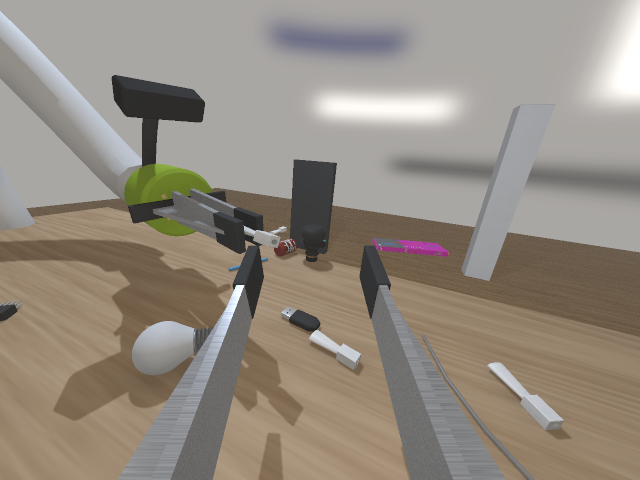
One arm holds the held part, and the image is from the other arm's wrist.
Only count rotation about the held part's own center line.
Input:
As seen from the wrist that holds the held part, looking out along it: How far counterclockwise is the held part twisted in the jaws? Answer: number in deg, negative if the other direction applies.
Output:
25

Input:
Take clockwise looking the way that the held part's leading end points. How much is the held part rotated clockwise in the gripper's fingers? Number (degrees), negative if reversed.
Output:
-25

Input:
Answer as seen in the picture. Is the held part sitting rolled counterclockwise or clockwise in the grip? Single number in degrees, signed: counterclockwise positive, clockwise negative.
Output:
-25
